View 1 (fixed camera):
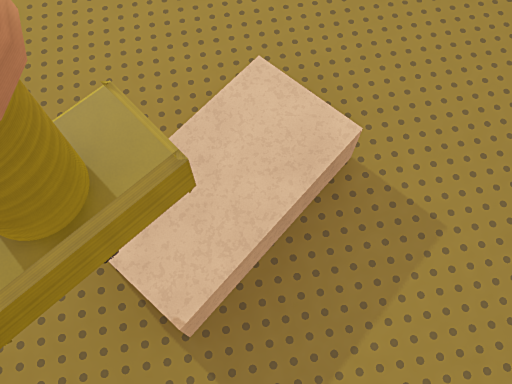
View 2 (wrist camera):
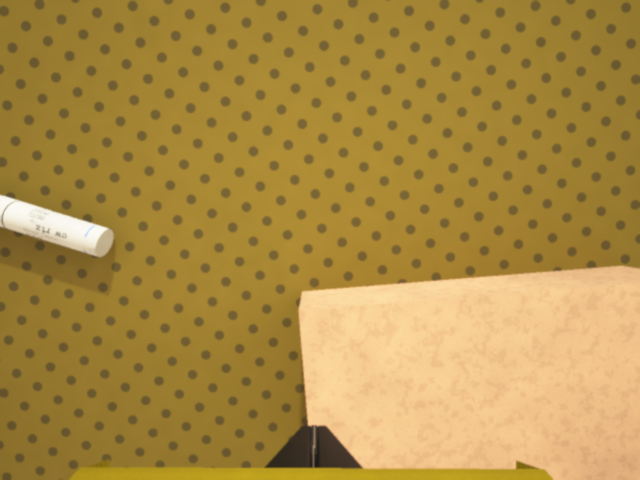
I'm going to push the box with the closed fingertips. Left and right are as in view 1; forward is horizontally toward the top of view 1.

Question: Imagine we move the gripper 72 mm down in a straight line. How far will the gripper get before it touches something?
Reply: About 27 mm
